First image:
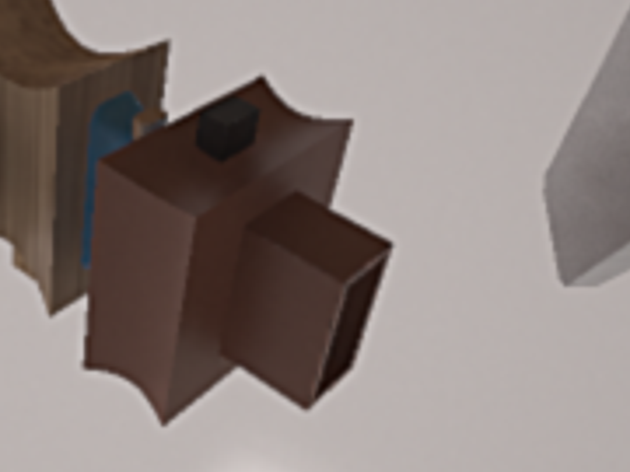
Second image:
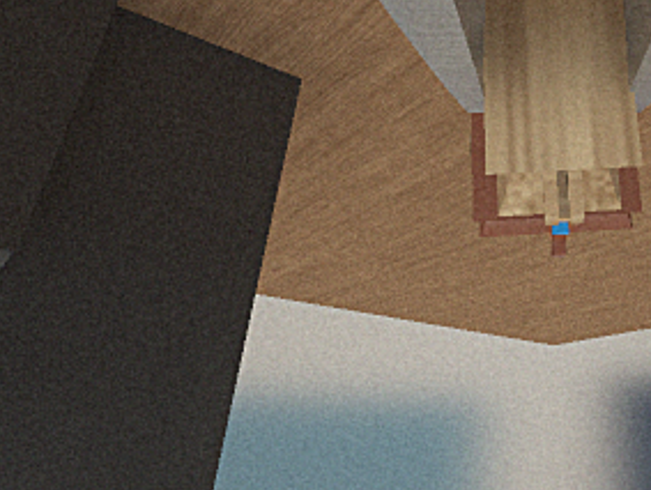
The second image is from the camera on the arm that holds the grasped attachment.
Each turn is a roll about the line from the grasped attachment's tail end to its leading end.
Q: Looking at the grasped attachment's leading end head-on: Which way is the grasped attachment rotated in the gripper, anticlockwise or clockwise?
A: clockwise
